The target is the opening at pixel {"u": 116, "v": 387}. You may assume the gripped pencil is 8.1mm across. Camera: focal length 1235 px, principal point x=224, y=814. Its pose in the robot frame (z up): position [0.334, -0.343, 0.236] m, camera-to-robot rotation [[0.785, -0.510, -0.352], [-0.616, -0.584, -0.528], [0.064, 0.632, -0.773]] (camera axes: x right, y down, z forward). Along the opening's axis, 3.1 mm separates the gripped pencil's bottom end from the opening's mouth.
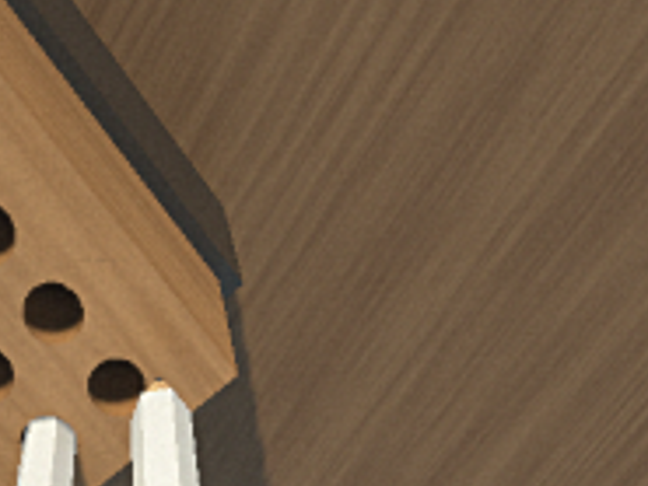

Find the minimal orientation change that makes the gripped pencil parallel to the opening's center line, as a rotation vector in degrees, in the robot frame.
[0, 0, 0]
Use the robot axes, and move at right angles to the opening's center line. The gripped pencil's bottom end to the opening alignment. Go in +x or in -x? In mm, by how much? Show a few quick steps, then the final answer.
Move right ≈ -6.1 mm, along [0.78, -0.63, 0.00]
Move away from the camera ≈ 2.2 mm, along [-0.63, -0.78, 0.00]
x: -6.1 × 0.78 + 2.2 × -0.63 = -6.1 mm
Answer: 6.1 mm -x
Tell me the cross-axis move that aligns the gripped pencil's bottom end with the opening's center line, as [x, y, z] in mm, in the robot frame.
[-6.1, 2.2, 0.0]
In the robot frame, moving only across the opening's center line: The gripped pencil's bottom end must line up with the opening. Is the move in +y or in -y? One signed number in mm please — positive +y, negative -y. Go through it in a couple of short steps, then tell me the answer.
Move right ≈ -6.1 mm, along [0.78, -0.63, 0.00]
Move away from the camera ≈ 2.2 mm, along [-0.63, -0.78, 0.00]
y: -6.1 × -0.63 + 2.2 × -0.78 = 2.1 mm
Answer: +2.1
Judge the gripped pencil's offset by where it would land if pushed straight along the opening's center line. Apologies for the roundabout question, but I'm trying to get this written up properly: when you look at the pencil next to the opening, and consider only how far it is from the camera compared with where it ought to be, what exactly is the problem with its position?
It's too close to the camera
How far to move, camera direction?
2.2 mm away from the camera.
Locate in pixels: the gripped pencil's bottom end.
x=158, y=380
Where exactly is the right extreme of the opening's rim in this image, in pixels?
x=146, y=387
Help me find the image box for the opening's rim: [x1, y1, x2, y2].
[87, 357, 146, 416]
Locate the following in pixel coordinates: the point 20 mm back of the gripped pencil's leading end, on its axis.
x=162, y=434
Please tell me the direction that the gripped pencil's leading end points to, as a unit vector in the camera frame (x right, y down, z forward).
[-0.06, -0.63, 0.77]
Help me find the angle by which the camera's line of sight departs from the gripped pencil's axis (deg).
20
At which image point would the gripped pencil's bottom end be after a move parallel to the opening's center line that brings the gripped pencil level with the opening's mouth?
x=158, y=372
